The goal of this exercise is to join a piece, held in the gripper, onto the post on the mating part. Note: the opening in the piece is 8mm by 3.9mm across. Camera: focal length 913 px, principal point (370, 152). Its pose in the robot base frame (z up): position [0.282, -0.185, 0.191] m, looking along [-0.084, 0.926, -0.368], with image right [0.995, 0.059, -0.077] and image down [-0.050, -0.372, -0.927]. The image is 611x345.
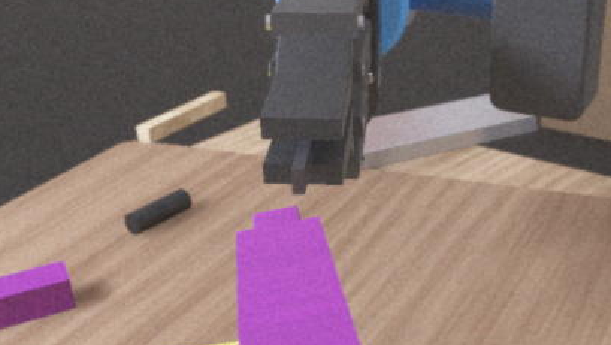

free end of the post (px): (297, 182)
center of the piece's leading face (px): (281, 240)
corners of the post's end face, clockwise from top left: (290, 169), (303, 169), (304, 194), (292, 194)
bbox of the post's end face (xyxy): [290, 169, 304, 194]
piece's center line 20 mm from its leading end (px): (287, 278)
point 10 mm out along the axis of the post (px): (292, 201)
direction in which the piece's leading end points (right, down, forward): [-0.15, -0.22, 0.96]

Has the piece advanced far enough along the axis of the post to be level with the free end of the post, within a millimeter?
no
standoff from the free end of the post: 60 mm
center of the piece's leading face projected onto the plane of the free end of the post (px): (315, 113)
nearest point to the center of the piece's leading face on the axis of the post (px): (260, 323)

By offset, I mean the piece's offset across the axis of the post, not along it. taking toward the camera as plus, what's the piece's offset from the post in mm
+20 mm

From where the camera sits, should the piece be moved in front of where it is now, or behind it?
behind

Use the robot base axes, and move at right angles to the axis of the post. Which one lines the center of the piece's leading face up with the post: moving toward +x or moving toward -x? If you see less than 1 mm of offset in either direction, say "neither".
-x

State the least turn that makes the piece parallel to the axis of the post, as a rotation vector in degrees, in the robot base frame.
[12, 1, -13]

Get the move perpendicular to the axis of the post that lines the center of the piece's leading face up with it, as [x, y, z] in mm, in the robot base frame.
[-6.5, 1.3, -18.8]

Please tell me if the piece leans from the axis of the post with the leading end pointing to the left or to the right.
left

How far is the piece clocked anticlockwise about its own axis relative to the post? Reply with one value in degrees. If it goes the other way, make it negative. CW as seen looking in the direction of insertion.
8.0

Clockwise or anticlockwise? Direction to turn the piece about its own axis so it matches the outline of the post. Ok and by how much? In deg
8.0° clockwise

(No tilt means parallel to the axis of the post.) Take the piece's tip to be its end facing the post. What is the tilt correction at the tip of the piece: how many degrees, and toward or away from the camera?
15.7° toward the camera

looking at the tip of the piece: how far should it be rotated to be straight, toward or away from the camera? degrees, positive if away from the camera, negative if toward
-15.7°
